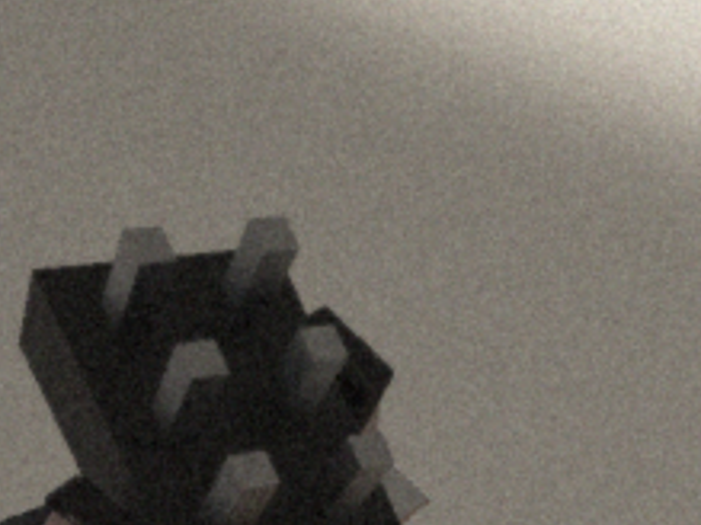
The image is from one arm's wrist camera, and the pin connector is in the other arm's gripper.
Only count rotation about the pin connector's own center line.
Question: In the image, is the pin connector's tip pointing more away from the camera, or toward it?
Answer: toward
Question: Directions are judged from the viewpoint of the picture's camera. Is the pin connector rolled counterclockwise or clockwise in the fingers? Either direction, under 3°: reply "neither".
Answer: clockwise
